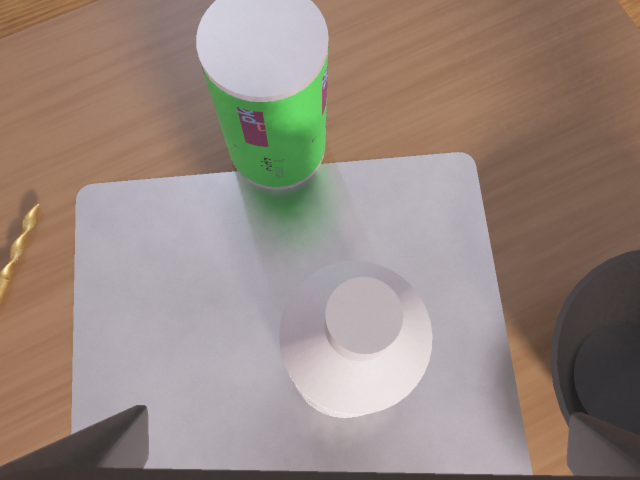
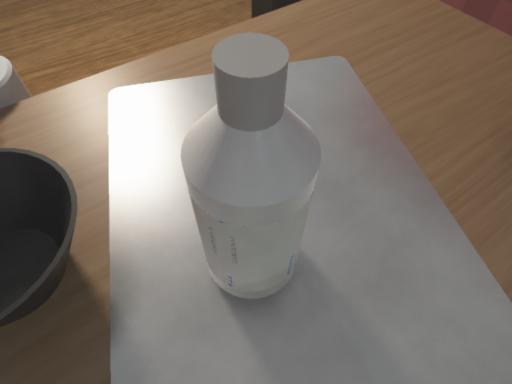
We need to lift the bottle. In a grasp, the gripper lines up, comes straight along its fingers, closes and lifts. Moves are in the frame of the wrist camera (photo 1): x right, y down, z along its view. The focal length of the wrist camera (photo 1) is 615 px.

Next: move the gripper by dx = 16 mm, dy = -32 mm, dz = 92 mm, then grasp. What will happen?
It's held firmly, and lifts cleanly.
